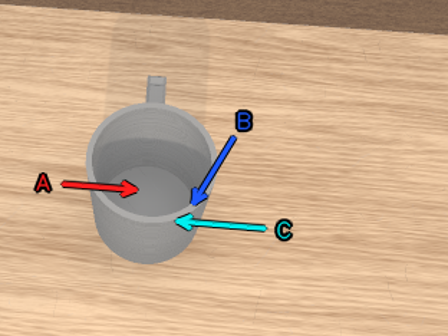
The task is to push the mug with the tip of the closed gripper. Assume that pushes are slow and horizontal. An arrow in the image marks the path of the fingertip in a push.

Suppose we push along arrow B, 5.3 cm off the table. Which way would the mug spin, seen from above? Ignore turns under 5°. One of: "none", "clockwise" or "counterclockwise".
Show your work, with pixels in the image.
The push goes from (233, 138) to (194, 202).
In the image, it goes mostly down.
The center of mass is at (149, 183). Projected to the push's height, it's at (149, 174).
The push's line passes right of the center of mass.
Pushing down, right of the center of mass, turns it clockwise.
Answer: clockwise
